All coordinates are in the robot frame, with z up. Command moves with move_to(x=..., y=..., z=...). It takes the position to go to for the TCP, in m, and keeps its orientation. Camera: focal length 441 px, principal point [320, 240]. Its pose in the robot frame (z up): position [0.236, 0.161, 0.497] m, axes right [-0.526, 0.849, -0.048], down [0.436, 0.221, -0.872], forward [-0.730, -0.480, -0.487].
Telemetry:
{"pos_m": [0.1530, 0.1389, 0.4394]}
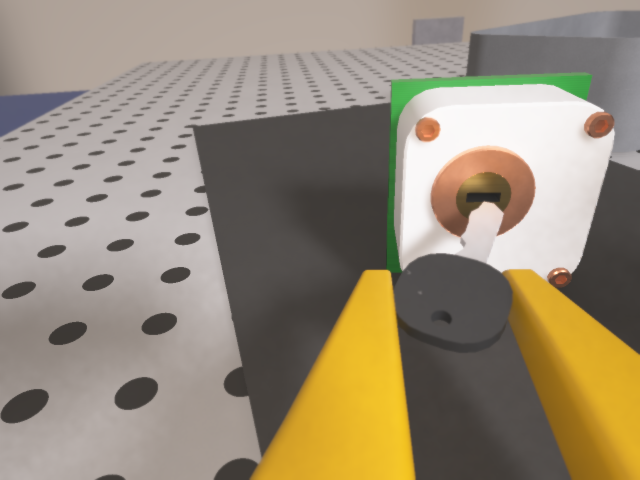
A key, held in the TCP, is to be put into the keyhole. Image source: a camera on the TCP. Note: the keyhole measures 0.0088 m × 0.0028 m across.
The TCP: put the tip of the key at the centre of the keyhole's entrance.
move_to(x=0.1482, y=0.1364, z=0.4394)
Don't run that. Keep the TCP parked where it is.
move_to(x=0.1530, y=0.1389, z=0.4394)
